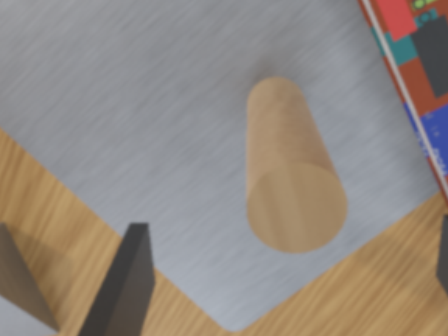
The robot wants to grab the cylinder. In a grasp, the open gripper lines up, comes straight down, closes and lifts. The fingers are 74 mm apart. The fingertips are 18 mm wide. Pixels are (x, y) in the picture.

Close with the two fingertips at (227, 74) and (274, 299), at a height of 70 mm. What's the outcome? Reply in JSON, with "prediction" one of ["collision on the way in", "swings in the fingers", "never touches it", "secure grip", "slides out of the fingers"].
{"prediction": "never touches it"}
